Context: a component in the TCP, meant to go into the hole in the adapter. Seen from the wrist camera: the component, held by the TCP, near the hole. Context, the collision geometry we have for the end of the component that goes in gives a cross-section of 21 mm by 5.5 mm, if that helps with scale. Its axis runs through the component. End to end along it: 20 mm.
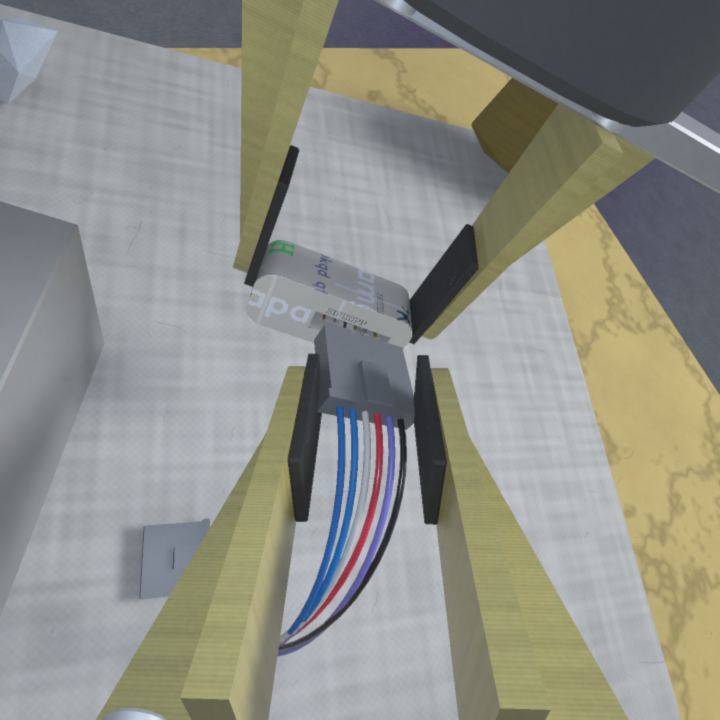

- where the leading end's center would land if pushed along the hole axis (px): (360, 310)
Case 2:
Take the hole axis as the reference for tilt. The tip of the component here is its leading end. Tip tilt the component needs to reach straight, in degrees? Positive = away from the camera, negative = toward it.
+6°
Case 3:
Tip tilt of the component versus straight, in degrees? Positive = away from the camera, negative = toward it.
-6°
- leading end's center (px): (359, 342)
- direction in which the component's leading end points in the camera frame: [-0.12, -0.78, 0.61]
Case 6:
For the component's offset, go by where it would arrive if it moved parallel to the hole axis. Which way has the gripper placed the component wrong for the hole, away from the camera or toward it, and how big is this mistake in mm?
Toward the camera, 8 mm.
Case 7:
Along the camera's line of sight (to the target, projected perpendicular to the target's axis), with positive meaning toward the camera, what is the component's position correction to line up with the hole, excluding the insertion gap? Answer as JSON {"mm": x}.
{"mm": -8}
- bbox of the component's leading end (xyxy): [313, 323, 402, 359]
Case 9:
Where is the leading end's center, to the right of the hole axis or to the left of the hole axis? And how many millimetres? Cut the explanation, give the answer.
right, 2 mm
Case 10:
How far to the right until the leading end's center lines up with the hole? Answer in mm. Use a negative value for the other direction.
-2
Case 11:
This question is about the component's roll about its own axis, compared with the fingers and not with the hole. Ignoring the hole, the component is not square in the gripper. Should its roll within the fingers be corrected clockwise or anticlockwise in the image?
Anticlockwise
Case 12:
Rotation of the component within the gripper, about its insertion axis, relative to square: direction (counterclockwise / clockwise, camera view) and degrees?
clockwise, 30°
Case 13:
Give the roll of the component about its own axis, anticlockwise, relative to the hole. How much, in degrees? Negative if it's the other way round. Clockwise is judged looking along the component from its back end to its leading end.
-5
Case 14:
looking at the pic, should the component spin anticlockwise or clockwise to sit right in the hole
anticlockwise
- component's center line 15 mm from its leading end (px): (367, 394)
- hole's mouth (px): (349, 332)
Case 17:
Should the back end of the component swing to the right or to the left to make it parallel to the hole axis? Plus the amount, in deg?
left, 9°
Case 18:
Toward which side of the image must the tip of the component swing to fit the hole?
Right
